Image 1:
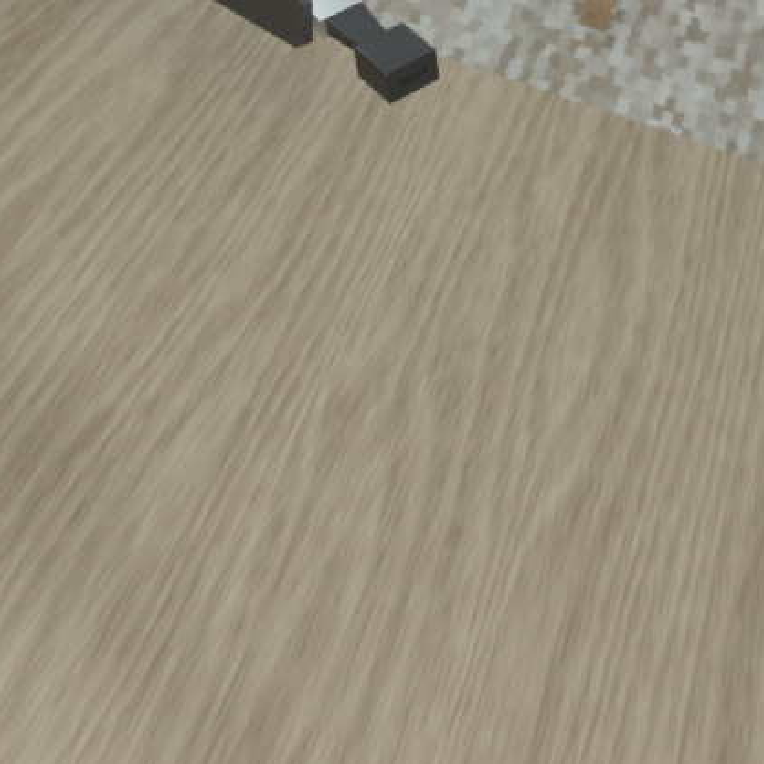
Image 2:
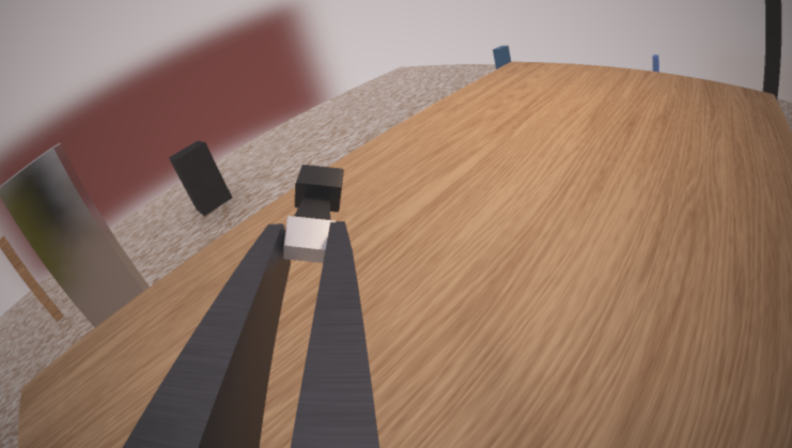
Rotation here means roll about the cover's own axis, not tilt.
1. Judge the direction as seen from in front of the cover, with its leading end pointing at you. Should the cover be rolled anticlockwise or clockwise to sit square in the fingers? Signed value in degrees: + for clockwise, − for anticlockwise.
10.0
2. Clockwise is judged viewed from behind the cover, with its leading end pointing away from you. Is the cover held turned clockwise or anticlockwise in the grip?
Clockwise
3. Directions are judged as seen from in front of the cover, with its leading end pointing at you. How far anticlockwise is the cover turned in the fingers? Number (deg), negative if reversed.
10.0
